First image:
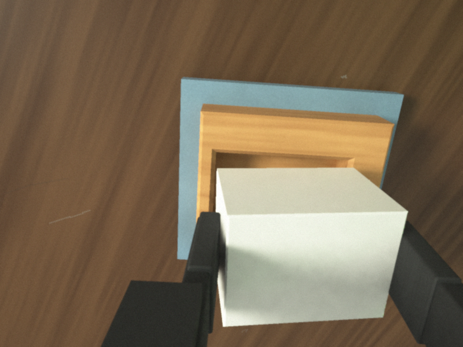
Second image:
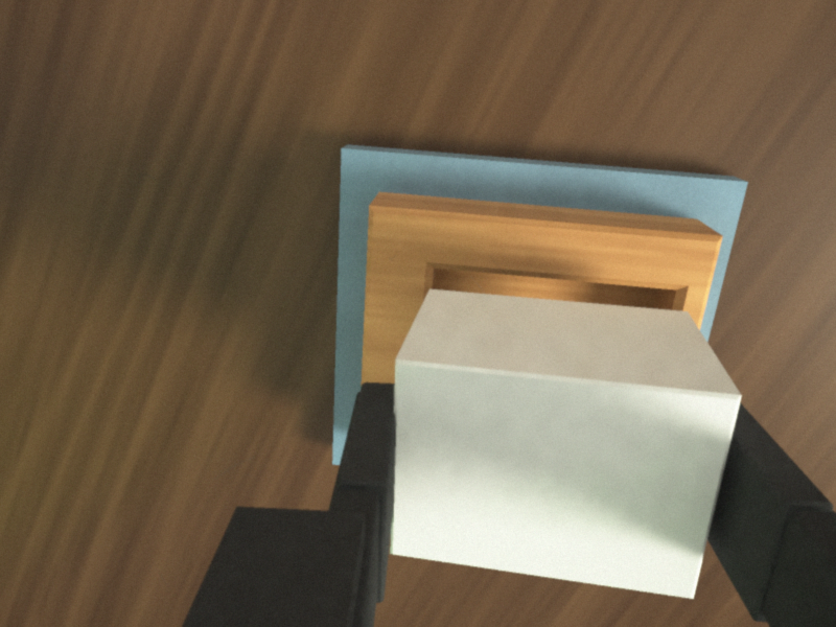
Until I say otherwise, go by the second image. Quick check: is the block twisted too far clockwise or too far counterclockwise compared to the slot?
counterclockwise

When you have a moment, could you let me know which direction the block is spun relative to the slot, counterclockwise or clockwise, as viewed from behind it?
Counterclockwise

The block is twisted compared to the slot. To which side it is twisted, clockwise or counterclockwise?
Counterclockwise

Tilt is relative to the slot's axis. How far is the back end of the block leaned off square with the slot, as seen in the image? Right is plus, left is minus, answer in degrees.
-5.0°

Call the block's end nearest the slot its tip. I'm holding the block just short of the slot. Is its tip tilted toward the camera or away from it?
Away from the camera.
